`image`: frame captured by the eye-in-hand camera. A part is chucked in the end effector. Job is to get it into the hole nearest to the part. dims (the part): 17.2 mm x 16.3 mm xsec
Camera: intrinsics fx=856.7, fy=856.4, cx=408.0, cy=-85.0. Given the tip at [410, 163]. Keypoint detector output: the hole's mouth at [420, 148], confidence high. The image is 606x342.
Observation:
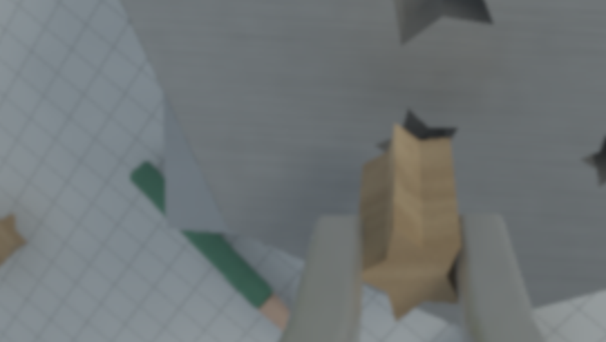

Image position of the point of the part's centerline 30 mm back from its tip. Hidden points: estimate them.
[412, 273]
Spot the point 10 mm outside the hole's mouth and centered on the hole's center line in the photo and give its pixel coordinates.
[418, 176]
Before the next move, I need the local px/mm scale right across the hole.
4.9
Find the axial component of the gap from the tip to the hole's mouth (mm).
15.1 mm
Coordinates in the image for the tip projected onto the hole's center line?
[418, 191]
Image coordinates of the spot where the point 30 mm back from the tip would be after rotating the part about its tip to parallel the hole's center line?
[404, 273]
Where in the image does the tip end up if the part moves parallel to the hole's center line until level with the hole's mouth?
[413, 122]
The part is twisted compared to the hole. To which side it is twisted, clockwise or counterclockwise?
Counterclockwise
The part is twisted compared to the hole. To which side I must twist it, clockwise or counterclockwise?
Clockwise
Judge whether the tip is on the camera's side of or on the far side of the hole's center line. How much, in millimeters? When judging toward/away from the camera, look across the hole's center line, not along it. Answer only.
Camera's side, 5.8 mm
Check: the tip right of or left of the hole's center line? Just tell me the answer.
Left
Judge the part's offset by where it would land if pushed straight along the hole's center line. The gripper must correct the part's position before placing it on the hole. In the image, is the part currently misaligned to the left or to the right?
To the left
